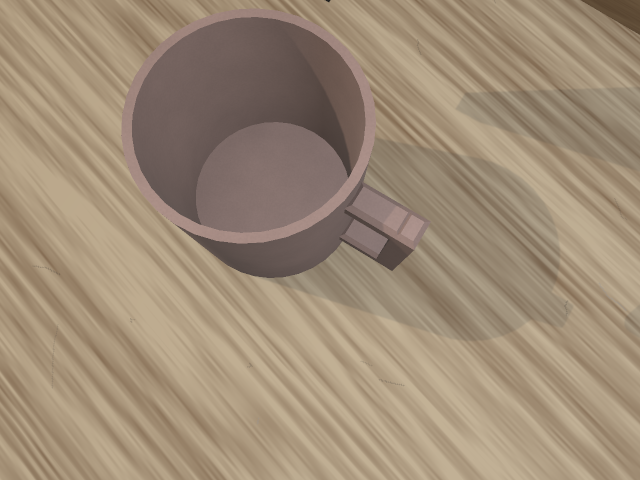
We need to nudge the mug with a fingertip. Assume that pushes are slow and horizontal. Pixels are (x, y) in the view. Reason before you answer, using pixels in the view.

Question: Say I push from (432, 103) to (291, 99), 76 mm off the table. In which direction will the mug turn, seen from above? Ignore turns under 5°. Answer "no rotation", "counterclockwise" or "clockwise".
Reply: Center of mass: (276, 178)
Looking along the push, its line passes 15 mm right of the center of mass.
Pushing on the right turns it counterclockwise.
Answer: counterclockwise
